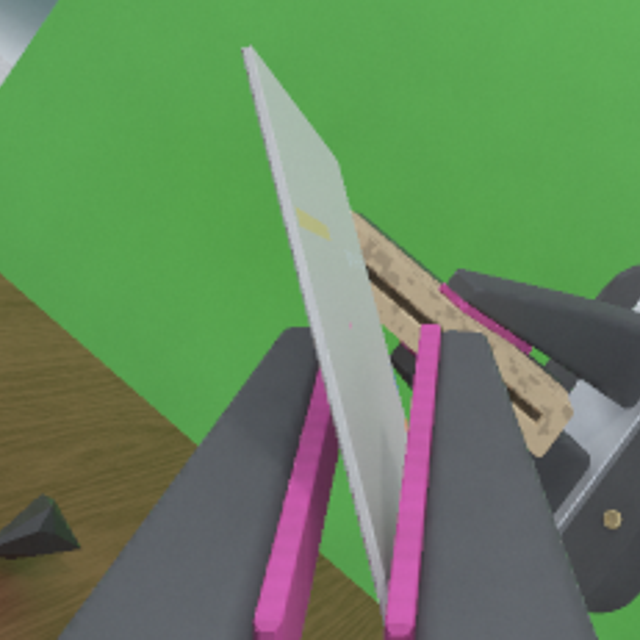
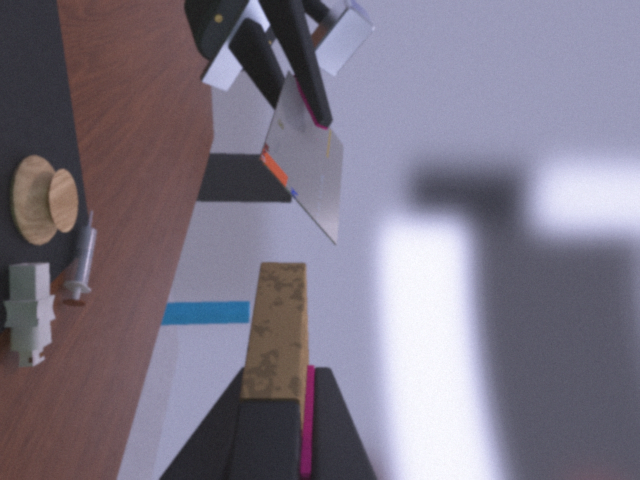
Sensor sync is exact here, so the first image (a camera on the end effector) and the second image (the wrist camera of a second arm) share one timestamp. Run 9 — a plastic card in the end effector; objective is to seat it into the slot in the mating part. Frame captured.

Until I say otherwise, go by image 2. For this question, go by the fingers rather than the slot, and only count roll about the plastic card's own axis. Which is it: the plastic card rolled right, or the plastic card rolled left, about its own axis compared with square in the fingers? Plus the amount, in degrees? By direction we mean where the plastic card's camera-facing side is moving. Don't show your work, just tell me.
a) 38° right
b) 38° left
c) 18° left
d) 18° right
d

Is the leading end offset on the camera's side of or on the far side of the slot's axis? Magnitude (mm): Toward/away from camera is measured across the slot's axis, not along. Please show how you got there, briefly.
Leading end at (300, 205), slot at (289, 340)
Gap along the axis ≈ 69.9 mm
Pushed straight in, it lands at (290, 346)
Its miss has a component of 6.7 px away from the camera
Scale that way ≈ 1.97 px/mm
Offset = 6.7 / 1.97 = 3.4 mm
=> Far side, 3.4 mm

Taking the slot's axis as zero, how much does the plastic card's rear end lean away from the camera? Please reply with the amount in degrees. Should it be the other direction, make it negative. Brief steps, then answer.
Leading end at (300, 205)
50 mm back along its center line: (311, 143)
If it were straight, that would be at (305, 145)
The difference has a component of 2.8 px towards the camera
At about 1.76 px/mm, that's 2.8 / 1.76 = 1.6 mm
Its rear end leans asin(1.6 / 50) = 2° that way, so its leading end points away from the camera
=> -2

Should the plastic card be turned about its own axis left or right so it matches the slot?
Right

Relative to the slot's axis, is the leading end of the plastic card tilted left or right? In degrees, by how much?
Left, 4°

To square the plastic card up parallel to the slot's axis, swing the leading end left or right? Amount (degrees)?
Right, 4°

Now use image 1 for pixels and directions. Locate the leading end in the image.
(382, 342)

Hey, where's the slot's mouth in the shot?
(431, 328)

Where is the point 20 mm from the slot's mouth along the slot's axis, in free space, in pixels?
(424, 335)

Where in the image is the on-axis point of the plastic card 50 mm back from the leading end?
(360, 359)

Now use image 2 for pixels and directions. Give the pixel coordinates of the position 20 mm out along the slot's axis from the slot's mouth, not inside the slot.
(293, 289)

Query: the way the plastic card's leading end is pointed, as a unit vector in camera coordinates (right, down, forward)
[-0.08, 0.68, -0.73]

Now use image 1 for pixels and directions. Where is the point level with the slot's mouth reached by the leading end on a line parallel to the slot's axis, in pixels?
(419, 316)
